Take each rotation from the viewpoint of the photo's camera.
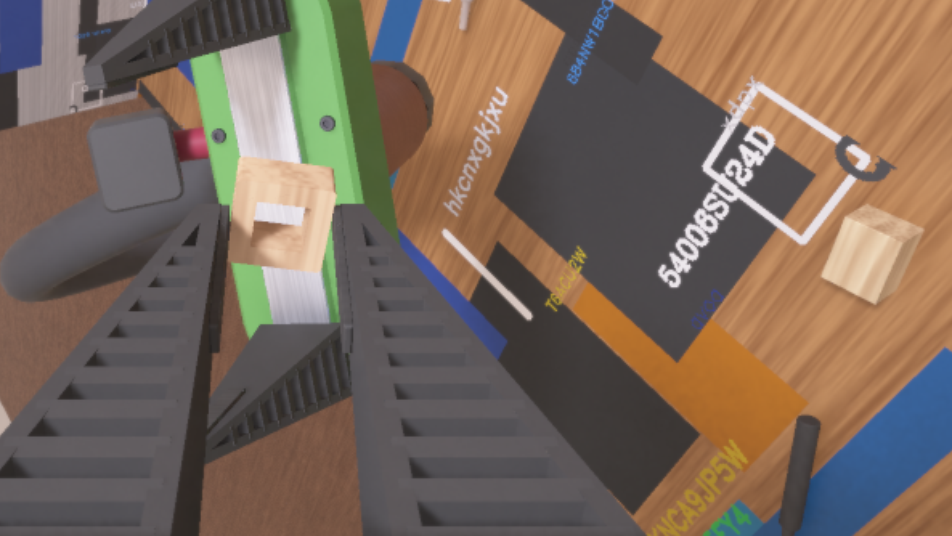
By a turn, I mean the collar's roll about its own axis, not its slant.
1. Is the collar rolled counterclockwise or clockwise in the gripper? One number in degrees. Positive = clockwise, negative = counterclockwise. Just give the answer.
8

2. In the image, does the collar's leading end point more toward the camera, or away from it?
away

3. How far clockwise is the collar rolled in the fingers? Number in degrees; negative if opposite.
8
